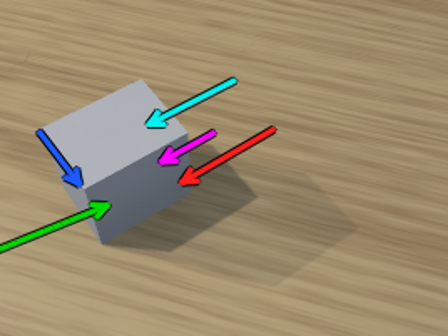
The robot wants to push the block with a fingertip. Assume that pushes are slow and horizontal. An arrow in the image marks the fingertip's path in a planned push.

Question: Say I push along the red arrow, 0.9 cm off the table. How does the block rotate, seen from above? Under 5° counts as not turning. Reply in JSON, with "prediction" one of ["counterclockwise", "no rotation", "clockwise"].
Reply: {"prediction": "clockwise"}

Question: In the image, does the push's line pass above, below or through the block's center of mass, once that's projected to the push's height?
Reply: Below it

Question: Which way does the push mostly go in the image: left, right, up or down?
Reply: left
